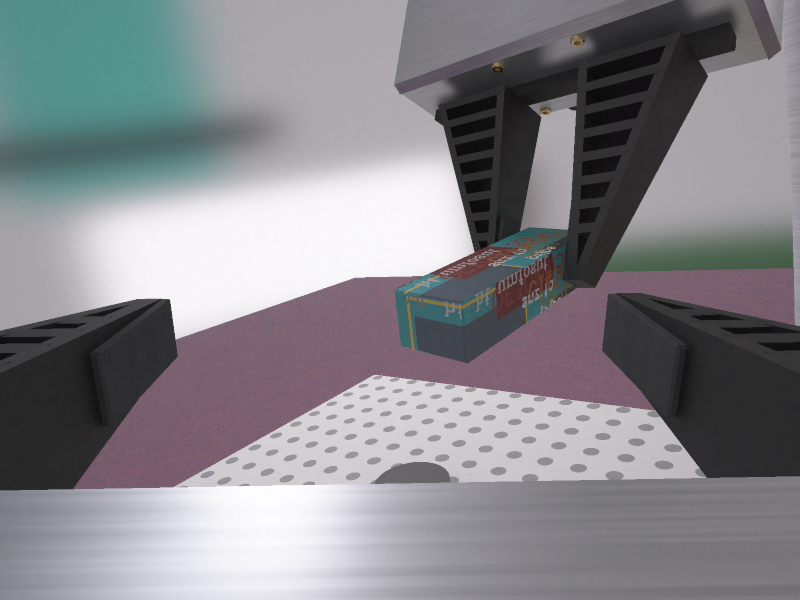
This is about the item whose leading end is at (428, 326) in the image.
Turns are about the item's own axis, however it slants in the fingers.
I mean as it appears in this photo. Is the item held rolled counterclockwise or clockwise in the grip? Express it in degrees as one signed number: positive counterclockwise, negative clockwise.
-8
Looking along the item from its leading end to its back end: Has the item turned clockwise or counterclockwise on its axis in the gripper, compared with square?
clockwise
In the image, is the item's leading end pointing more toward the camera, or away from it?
toward
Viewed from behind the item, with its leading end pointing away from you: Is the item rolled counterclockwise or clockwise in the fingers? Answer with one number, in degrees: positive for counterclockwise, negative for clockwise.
8
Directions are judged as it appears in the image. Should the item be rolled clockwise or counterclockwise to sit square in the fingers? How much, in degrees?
8° counterclockwise
